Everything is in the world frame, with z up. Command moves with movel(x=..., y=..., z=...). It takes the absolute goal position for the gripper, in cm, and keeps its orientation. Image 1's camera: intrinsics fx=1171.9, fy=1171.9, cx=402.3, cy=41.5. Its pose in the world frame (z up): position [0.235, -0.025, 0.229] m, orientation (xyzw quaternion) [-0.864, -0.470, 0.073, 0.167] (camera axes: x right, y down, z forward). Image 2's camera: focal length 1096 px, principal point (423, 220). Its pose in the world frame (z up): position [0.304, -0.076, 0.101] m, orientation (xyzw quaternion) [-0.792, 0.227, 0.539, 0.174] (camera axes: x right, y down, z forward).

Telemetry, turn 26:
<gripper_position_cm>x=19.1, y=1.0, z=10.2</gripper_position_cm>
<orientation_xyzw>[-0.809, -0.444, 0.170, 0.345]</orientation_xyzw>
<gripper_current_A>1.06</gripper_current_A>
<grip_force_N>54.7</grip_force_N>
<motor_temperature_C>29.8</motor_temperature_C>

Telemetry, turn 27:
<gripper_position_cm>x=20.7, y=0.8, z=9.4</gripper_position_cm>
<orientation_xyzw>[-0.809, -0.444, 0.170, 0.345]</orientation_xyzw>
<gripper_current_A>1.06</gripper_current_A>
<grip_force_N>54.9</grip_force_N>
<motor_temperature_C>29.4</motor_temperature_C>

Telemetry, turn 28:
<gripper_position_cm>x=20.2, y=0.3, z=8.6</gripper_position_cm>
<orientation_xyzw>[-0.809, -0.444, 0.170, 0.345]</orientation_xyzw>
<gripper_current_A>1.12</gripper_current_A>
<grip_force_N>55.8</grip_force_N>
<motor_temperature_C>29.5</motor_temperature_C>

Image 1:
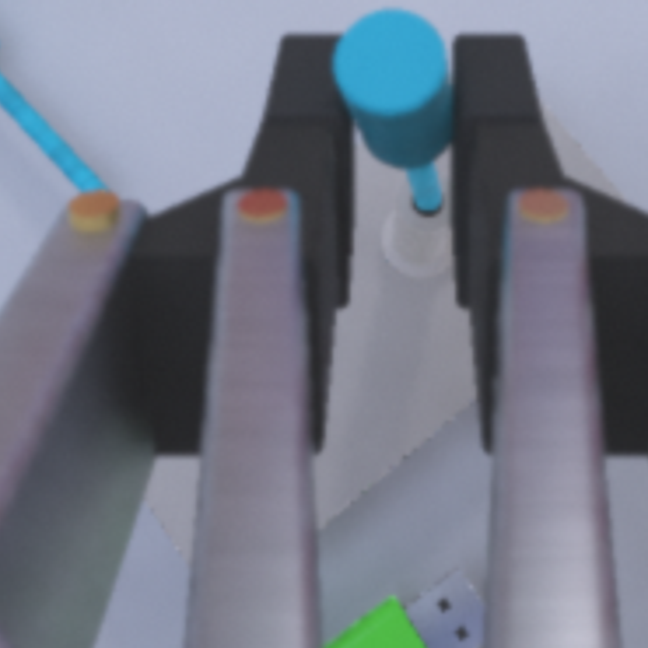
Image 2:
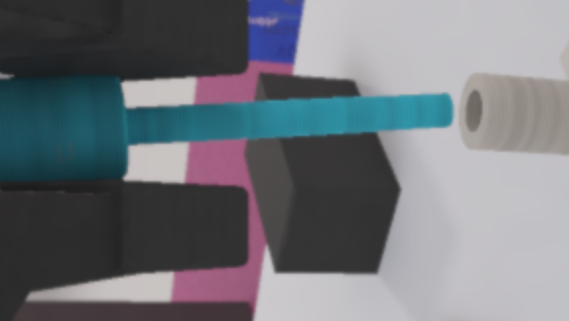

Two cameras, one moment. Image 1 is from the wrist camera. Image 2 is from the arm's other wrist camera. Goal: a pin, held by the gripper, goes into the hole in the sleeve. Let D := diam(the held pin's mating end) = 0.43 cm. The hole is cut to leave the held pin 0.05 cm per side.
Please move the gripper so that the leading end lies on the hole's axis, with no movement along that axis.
movel(x=20.2, y=0.3, z=8.6)
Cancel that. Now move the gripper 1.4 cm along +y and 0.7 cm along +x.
movel(x=20.9, y=1.7, z=8.6)
